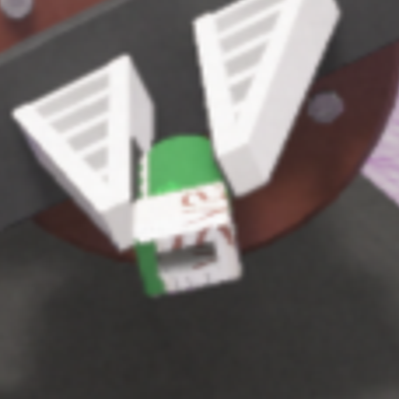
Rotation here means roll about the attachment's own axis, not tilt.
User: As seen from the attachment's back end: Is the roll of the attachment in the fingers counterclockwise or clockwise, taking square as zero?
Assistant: counterclockwise
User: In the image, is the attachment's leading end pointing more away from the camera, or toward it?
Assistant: toward
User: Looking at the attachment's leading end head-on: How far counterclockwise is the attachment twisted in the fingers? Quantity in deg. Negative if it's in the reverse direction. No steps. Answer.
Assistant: -14
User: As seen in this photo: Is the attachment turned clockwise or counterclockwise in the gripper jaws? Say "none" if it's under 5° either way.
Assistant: clockwise
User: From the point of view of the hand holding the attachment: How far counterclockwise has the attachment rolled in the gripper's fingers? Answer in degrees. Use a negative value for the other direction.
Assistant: 14
